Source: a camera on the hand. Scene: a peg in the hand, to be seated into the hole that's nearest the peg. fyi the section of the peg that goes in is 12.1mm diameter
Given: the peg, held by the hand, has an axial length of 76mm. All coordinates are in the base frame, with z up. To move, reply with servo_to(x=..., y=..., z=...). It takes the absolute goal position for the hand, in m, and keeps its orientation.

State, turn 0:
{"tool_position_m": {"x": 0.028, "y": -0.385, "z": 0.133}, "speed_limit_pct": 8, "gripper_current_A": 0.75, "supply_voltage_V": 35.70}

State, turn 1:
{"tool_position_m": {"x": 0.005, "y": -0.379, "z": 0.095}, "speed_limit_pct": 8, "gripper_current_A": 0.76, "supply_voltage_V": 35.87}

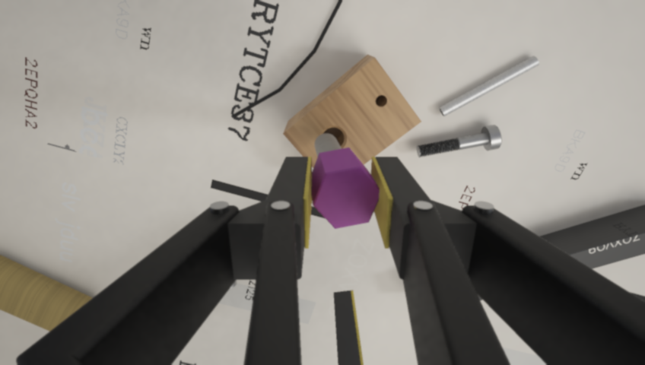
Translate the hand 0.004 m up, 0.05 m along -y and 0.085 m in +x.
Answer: servo_to(x=0.090, y=-0.429, z=0.099)
